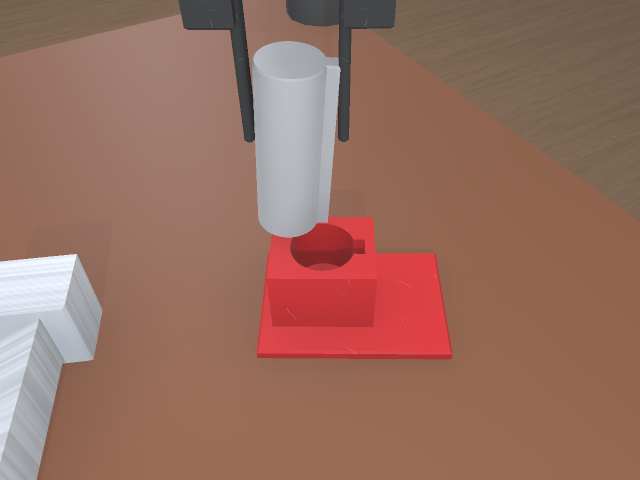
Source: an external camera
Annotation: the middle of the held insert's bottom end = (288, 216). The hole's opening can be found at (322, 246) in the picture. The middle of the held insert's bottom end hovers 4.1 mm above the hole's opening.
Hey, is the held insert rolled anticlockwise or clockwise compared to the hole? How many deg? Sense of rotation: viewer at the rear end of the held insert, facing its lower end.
0°

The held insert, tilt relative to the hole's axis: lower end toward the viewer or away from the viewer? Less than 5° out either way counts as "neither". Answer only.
neither

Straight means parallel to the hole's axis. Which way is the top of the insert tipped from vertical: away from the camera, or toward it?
toward

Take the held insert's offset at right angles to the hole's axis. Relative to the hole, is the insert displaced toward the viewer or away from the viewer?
Away from the viewer

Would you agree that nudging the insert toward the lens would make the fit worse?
No

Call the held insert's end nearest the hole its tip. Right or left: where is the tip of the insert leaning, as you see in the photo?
left
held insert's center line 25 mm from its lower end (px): (288, 165)
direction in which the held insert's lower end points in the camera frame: [-0.05, 0.68, 0.73]
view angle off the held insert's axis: 45°
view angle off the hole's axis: 44°
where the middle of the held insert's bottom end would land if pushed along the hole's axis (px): (288, 224)
